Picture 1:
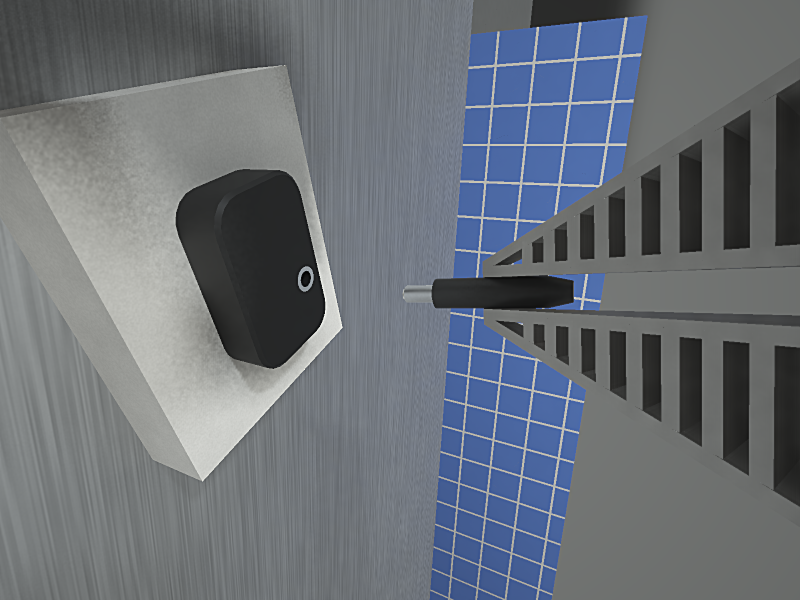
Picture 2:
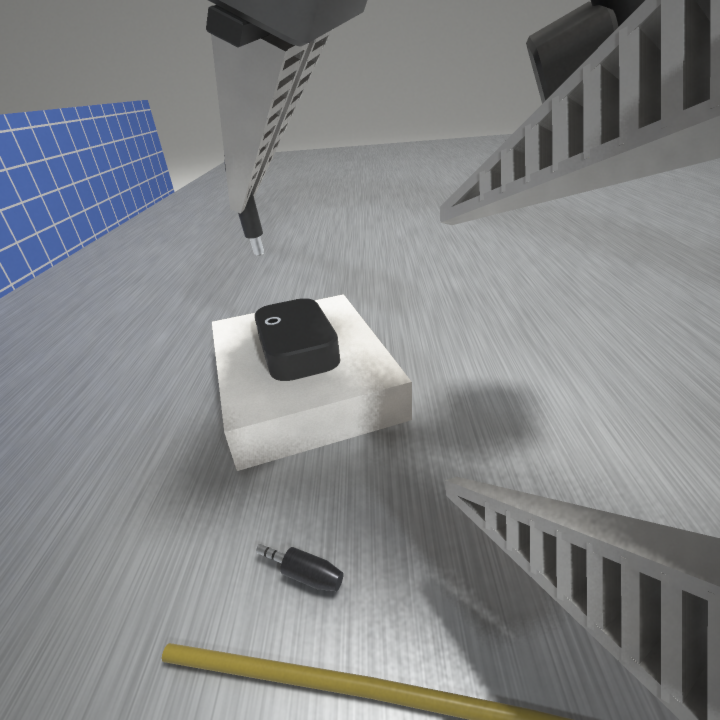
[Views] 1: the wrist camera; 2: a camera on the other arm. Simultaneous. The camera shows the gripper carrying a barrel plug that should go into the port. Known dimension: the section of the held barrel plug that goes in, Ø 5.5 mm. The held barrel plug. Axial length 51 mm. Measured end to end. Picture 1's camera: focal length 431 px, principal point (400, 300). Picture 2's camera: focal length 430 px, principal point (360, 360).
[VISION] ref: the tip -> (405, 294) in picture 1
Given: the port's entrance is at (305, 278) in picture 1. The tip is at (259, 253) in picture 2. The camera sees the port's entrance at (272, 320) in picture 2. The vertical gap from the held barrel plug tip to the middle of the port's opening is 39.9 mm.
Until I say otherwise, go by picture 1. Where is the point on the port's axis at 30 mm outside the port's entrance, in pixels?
(378, 290)
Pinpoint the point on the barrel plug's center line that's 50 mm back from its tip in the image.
(569, 291)
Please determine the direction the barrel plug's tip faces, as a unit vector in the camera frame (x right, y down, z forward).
[-0.91, 0.01, 0.42]
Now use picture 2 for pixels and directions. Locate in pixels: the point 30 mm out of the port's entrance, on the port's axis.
(262, 271)
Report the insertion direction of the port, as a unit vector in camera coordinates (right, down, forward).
[0.07, 0.83, 0.55]
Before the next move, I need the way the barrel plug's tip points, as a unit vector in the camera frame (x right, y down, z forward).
[0.09, 0.74, 0.67]
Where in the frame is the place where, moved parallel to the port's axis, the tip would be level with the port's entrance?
(273, 320)
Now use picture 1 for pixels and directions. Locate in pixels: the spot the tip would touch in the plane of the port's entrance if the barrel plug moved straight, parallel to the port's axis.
(305, 278)
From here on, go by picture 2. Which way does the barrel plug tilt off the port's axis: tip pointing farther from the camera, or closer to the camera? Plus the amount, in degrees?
farther, 8 degrees
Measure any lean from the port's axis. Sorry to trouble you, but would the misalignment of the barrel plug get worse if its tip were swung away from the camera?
Yes
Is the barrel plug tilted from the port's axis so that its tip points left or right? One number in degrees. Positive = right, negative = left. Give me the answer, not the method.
4
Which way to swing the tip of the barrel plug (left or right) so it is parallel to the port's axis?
left
